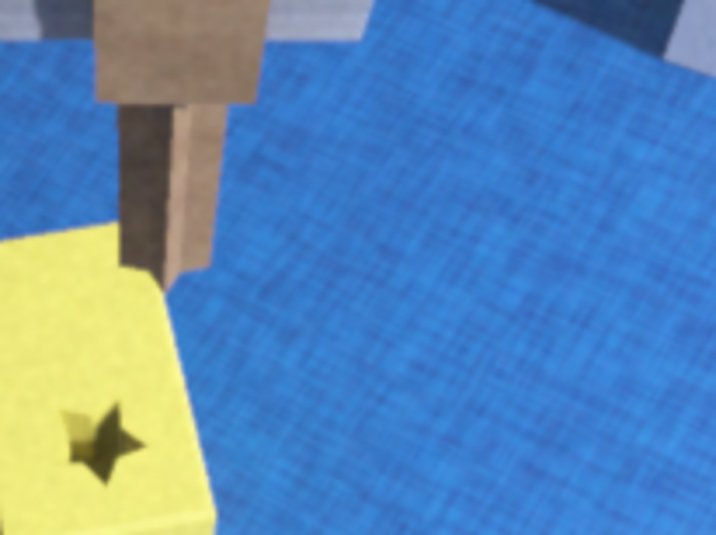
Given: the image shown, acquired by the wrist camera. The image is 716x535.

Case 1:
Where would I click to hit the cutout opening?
(96, 440)
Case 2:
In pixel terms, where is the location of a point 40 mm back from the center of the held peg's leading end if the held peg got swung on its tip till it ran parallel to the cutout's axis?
(172, 29)
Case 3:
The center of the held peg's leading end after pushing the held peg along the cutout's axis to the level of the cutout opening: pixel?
(159, 360)
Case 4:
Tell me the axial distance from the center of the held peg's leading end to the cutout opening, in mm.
26.8 mm
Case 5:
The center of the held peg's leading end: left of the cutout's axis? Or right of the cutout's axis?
Right
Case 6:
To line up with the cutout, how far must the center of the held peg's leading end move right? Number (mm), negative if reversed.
-9.6
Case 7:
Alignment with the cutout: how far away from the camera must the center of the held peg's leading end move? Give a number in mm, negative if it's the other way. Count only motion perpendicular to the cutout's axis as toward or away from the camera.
-13.8
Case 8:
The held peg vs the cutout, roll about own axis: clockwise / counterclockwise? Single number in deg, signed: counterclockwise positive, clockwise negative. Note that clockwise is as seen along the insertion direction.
-11
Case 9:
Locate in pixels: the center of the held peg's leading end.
(163, 256)
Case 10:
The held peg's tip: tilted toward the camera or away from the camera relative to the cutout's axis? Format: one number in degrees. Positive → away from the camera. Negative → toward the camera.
3
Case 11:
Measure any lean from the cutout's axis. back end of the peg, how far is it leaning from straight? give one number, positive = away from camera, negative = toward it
-3°
